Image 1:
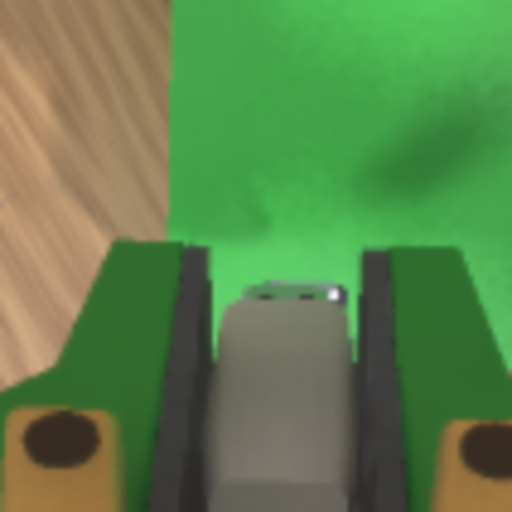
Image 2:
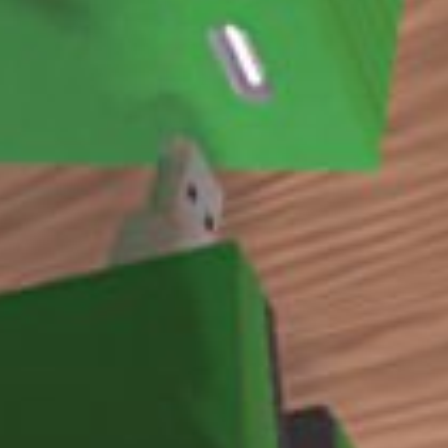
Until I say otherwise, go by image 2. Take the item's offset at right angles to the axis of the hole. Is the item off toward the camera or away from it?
away
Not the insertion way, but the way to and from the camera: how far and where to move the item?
3 mm closer to the camera
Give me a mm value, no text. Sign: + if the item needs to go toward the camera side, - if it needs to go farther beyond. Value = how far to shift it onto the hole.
3
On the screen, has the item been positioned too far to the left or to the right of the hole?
It has been positioned too far to the left.
